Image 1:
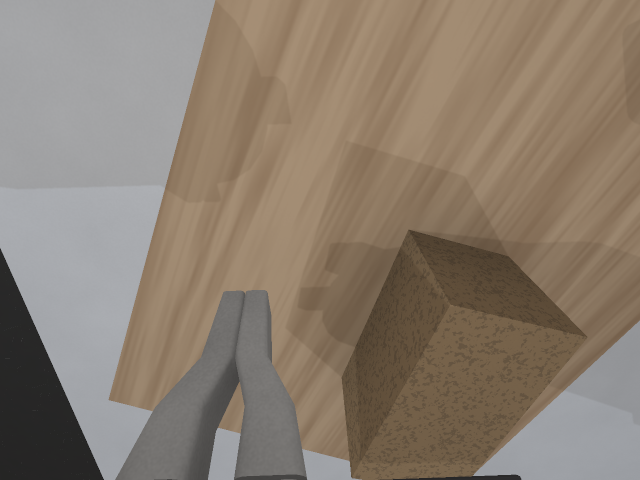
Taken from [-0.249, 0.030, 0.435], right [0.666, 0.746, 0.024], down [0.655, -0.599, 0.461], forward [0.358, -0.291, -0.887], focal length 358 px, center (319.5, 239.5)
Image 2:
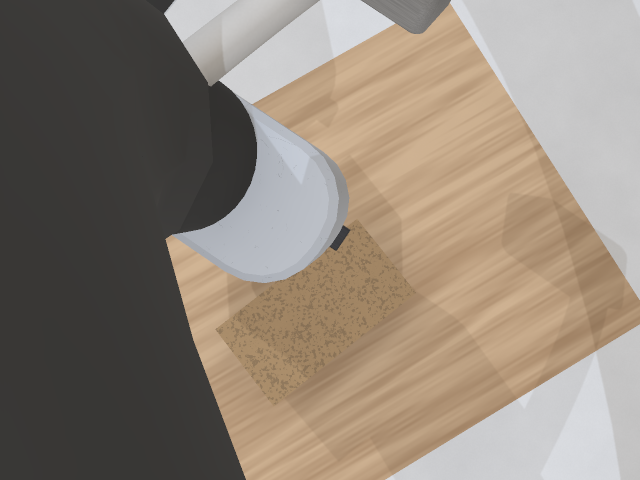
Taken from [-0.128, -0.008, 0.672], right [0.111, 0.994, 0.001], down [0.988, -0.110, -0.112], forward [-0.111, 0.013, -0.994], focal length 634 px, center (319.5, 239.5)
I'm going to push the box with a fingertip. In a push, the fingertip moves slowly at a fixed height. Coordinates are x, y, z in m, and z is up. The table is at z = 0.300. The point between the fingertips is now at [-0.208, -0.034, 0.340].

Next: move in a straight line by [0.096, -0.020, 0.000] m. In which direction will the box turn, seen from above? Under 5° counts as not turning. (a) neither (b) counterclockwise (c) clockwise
b
